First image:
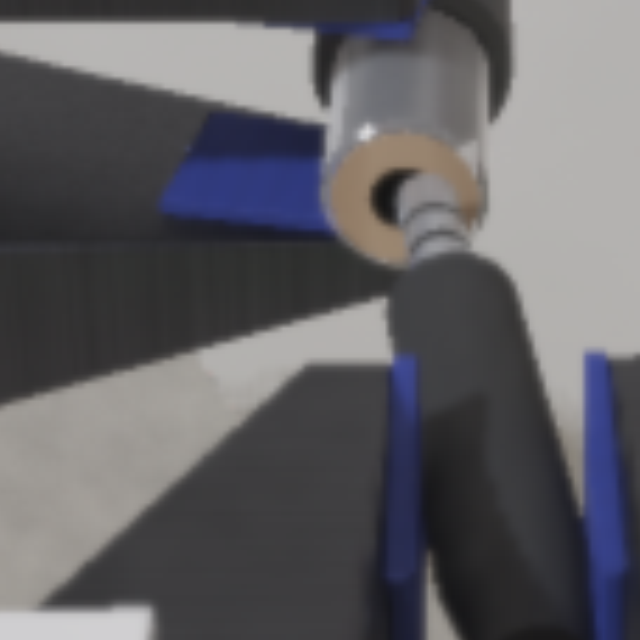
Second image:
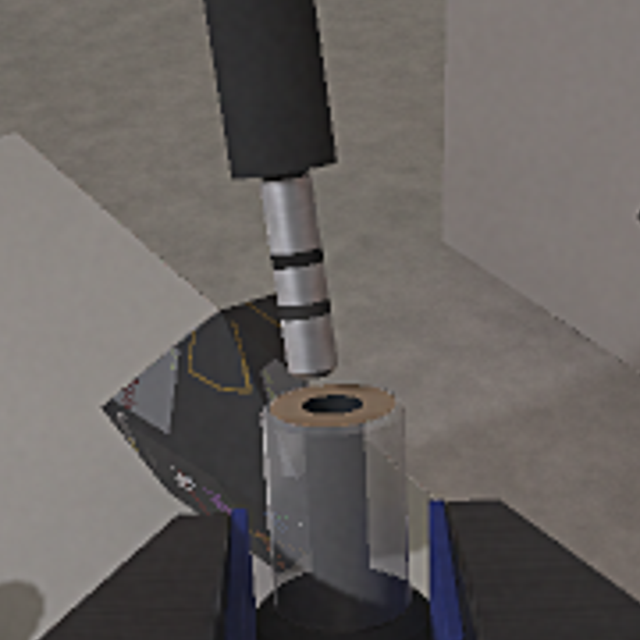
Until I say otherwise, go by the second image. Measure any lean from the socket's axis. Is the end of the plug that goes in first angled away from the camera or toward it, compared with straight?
toward
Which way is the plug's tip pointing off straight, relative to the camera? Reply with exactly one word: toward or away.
toward
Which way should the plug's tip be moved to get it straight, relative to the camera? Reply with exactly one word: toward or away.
away
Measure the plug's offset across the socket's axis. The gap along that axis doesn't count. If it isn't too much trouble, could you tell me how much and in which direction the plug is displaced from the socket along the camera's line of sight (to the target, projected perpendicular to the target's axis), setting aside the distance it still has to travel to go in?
1 mm away from the camera
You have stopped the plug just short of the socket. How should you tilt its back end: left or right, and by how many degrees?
Right, 5.4°
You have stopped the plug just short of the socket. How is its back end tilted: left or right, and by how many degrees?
Left, 5.4°
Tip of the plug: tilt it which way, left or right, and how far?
5.4° to the left
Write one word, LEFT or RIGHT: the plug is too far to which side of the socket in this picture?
LEFT
